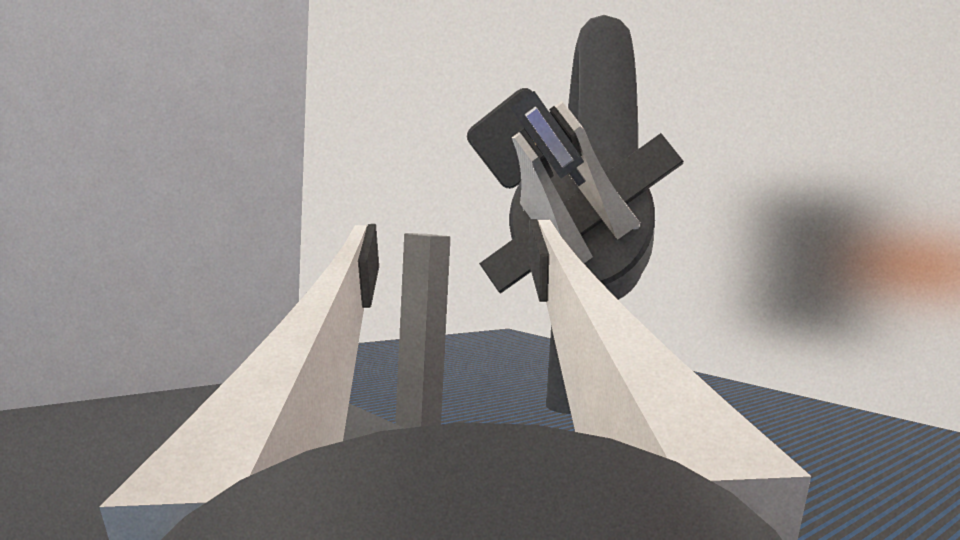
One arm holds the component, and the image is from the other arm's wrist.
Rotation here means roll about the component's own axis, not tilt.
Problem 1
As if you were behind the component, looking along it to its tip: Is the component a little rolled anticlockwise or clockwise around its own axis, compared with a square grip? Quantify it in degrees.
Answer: 0°
